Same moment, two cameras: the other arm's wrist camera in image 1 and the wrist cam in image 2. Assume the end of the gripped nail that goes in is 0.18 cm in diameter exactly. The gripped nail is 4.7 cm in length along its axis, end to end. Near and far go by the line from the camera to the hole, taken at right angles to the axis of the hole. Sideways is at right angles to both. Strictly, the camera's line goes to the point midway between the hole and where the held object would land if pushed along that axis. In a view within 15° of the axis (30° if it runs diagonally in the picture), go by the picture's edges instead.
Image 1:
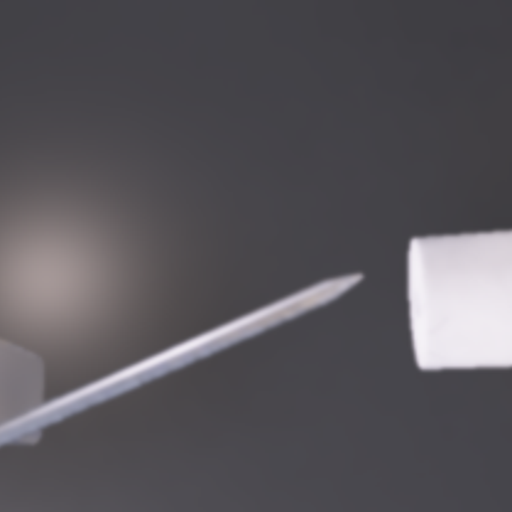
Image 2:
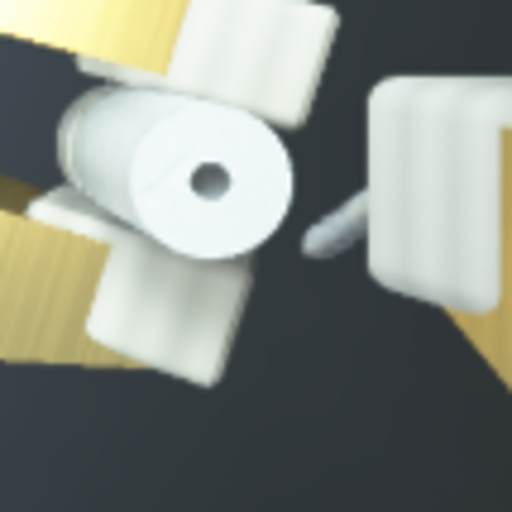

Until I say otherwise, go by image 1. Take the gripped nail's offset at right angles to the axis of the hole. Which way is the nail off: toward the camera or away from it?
Away from the camera, 5.1 mm.
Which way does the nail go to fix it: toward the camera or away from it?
Toward the camera, 5.1 mm.
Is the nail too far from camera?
Yes
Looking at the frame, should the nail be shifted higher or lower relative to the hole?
Lower
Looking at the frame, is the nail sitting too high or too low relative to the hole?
Too high
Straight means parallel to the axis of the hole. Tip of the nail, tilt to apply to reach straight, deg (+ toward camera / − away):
6°
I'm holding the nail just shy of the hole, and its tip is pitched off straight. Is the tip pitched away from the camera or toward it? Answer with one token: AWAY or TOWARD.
AWAY
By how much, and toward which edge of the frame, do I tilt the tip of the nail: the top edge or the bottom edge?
21° toward the bottom edge
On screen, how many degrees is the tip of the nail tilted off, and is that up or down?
21°, up
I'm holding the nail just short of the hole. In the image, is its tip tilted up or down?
Up
